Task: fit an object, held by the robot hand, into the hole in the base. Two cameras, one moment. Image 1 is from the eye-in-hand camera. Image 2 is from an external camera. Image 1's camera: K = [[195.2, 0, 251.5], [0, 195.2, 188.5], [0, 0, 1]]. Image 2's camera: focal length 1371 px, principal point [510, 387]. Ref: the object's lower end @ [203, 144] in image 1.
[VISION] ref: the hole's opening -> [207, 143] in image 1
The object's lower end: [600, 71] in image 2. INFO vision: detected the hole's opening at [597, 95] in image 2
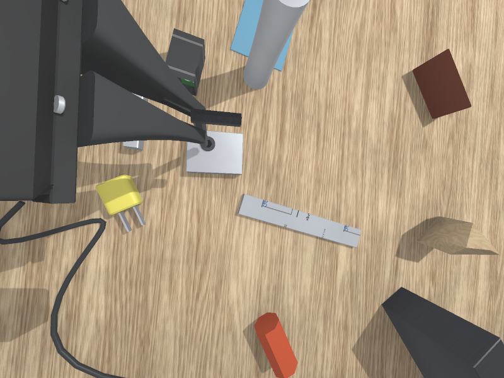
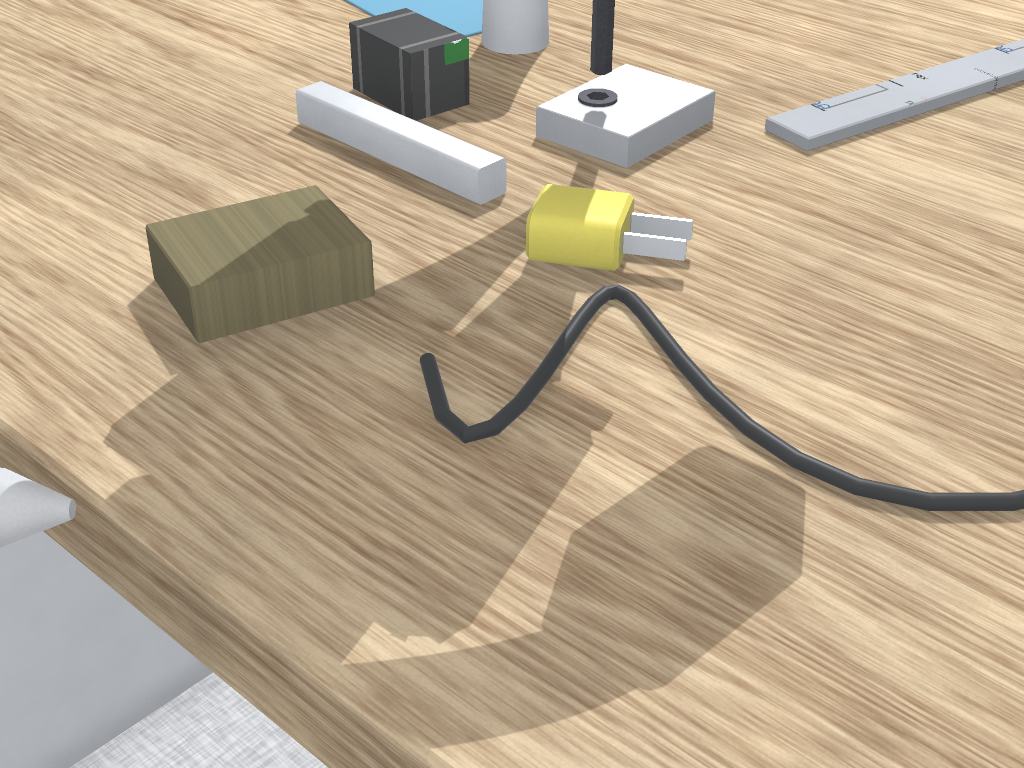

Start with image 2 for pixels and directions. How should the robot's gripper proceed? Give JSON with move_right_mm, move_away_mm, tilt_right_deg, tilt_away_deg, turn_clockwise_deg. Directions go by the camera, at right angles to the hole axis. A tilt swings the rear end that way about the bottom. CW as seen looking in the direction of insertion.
{"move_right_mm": -0.7, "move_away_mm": 4.3, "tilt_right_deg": 0, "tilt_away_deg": 0, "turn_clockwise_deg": 0}
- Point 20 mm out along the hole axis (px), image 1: [207, 138]
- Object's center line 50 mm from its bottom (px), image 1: [200, 126]
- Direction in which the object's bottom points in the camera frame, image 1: [-0.20, 0.00, 0.98]
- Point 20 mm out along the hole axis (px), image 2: [600, 40]
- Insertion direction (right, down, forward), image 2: [0.00, 0.82, 0.57]
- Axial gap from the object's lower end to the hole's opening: 10.6 mm
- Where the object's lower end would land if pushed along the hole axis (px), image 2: [599, 100]
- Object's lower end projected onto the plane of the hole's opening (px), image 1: [204, 146]

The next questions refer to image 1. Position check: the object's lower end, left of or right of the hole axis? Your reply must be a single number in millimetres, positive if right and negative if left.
-3.2

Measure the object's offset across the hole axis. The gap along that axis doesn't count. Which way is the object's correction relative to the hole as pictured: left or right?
Right

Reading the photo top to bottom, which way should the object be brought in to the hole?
Toward the top

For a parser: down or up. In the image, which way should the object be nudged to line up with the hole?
up
